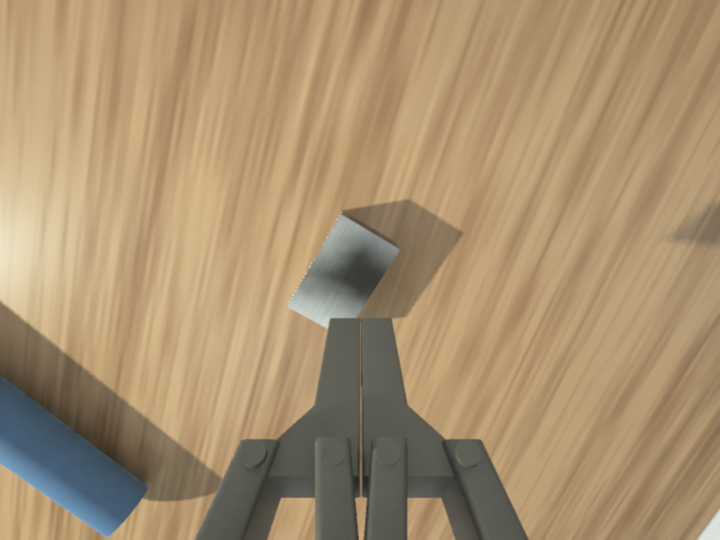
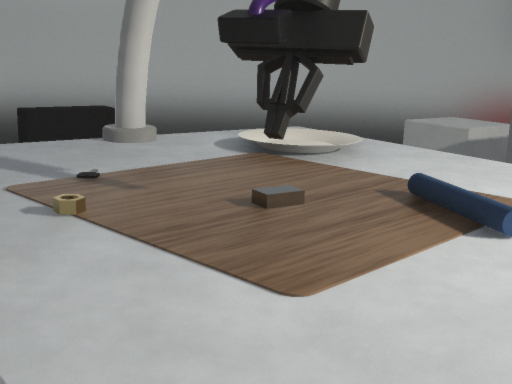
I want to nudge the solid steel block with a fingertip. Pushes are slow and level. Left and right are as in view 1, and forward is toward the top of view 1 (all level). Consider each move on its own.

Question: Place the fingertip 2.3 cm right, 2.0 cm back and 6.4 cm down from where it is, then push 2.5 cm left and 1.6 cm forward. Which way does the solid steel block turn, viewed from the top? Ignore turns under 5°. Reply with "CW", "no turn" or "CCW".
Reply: no turn

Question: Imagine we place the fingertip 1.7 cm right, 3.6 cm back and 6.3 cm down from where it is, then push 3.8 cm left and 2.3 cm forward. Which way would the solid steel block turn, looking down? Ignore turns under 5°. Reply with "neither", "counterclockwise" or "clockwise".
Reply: clockwise

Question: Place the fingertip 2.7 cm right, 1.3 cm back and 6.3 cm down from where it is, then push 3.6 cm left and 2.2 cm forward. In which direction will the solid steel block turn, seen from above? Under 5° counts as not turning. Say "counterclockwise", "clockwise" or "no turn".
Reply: counterclockwise

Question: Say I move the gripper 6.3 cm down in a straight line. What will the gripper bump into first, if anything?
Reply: The solid steel block

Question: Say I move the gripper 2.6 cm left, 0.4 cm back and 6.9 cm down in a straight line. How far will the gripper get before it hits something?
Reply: About 5.6 cm

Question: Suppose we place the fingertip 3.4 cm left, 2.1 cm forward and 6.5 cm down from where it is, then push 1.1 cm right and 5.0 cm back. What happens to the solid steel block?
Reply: It slides, and turns counterclockwise by about 35° (seen from above).

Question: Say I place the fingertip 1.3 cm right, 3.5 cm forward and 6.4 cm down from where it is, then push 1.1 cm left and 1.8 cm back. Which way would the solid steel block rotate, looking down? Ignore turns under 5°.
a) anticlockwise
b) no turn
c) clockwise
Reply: b

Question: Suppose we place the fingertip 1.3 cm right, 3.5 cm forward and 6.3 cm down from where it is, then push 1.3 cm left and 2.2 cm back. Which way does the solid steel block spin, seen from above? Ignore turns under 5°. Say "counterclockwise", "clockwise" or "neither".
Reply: neither
